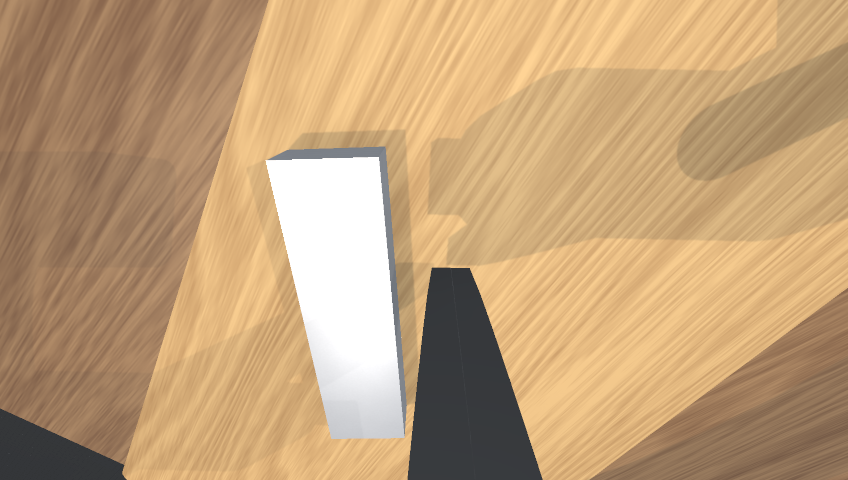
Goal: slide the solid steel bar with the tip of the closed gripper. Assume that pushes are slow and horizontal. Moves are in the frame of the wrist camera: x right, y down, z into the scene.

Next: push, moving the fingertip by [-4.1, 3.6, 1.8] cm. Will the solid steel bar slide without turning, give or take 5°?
No

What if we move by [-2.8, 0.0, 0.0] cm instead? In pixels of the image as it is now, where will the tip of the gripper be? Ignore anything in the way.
[377, 278]
